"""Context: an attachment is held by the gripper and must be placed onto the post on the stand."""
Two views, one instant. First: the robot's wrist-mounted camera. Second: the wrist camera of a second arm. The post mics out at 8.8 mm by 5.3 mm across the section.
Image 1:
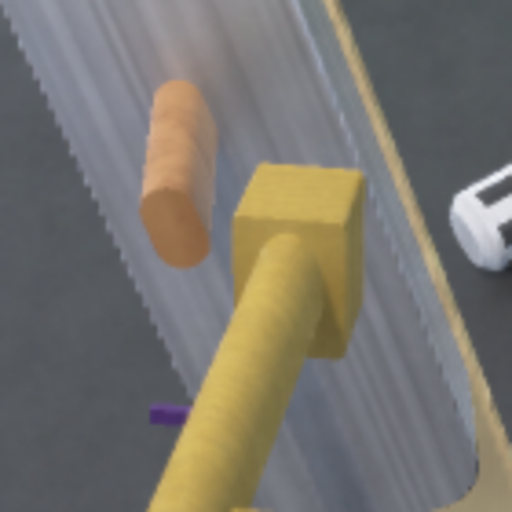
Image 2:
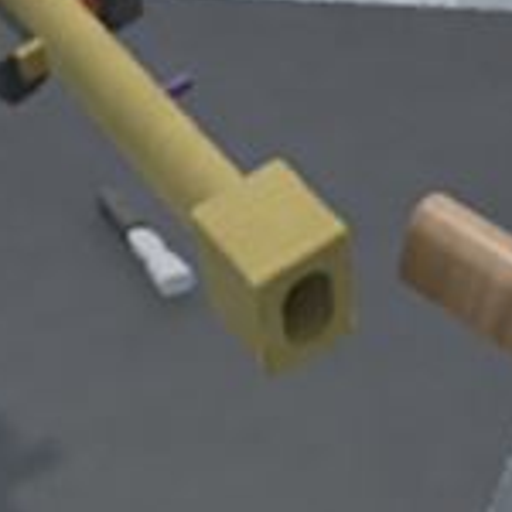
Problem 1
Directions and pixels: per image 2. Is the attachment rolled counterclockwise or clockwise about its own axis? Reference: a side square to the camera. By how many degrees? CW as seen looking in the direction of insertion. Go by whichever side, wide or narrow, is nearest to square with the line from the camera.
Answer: counterclockwise, 22 degrees
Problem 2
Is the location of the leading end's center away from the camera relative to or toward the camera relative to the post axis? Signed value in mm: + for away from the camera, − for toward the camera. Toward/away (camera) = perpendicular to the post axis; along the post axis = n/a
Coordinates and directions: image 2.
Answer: -7.2
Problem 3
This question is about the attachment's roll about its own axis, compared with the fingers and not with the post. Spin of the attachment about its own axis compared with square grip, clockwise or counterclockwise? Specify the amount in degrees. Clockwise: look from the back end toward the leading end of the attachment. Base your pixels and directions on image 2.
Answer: 0 degrees
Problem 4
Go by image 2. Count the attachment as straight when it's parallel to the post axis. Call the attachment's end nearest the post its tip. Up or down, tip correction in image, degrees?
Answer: Up 10°
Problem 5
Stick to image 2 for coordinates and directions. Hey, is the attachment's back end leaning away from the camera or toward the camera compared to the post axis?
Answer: away
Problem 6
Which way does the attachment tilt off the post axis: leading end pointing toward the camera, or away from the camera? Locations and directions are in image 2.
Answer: toward
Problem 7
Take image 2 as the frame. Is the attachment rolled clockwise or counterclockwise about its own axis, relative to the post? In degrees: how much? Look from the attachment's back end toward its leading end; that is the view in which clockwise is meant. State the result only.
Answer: clockwise, 20 degrees
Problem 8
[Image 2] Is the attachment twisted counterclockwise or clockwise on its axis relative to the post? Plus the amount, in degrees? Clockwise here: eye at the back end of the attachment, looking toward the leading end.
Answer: clockwise, 20 degrees
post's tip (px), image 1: (175, 228)
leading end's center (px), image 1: (311, 232)
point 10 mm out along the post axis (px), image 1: (170, 280)
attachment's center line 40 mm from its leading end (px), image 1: (222, 455)
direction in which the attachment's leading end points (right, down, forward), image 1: [0.14, -0.56, 0.82]
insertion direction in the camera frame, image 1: [-0.04, -0.58, 0.81]
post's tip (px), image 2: (421, 239)
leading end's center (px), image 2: (308, 309)
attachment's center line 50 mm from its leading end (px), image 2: (69, 41)
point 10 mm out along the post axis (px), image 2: (347, 192)
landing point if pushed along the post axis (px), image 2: (322, 319)
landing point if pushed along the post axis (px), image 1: (311, 223)
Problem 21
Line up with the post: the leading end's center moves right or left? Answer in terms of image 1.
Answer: left
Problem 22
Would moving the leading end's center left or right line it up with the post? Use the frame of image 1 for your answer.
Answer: left
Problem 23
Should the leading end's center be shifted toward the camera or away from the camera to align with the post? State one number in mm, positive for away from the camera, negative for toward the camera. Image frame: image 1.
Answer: 1.3
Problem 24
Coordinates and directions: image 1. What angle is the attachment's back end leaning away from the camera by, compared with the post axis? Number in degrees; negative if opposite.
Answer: -1
